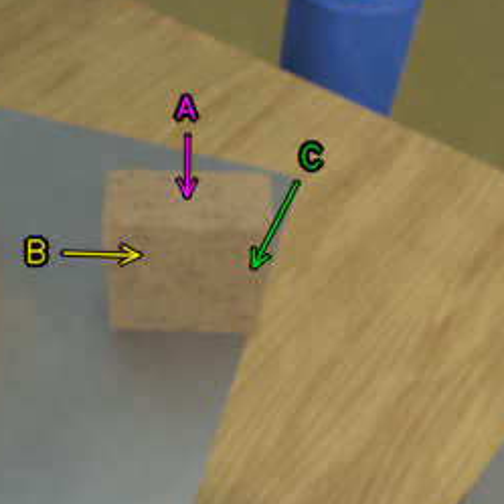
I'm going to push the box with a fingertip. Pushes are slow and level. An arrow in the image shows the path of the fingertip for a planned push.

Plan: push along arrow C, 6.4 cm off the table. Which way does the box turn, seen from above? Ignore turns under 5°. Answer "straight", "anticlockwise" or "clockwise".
clockwise
